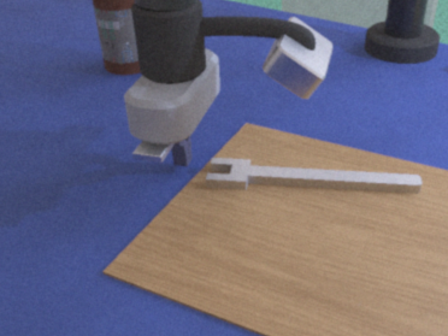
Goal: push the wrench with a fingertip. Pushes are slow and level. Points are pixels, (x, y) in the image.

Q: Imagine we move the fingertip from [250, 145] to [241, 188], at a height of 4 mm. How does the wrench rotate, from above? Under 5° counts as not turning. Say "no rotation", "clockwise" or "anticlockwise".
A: anticlockwise
